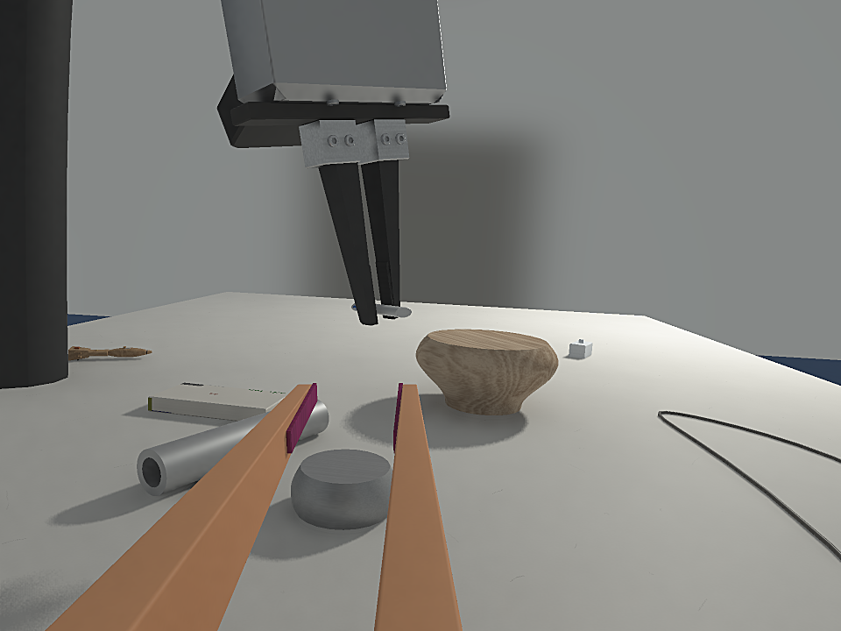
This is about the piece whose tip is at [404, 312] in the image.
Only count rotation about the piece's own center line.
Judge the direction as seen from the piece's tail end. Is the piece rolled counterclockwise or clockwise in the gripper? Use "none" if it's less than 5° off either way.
Counterclockwise
